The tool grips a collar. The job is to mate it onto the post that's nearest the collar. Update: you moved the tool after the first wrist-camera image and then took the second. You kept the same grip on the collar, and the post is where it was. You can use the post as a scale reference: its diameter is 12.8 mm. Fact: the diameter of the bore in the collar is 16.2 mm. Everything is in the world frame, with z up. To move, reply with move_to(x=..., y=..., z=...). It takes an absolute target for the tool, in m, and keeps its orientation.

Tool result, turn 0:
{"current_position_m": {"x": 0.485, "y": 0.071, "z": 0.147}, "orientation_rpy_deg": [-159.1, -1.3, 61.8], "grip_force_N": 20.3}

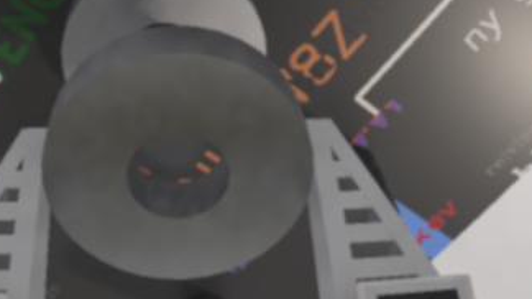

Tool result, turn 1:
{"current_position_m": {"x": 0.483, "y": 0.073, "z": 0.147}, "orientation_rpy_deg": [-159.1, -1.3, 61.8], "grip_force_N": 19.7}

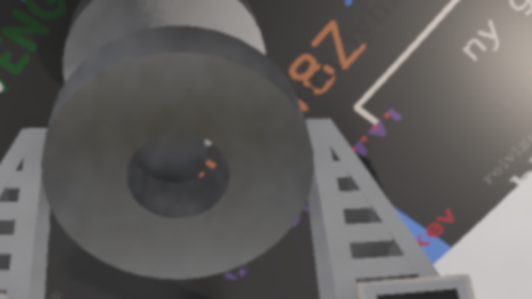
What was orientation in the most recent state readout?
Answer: [-159.1, -1.3, 61.8]
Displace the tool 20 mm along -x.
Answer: move_to(x=0.463, y=0.073, z=0.147)
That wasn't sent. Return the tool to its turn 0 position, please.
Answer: move_to(x=0.485, y=0.071, z=0.147)
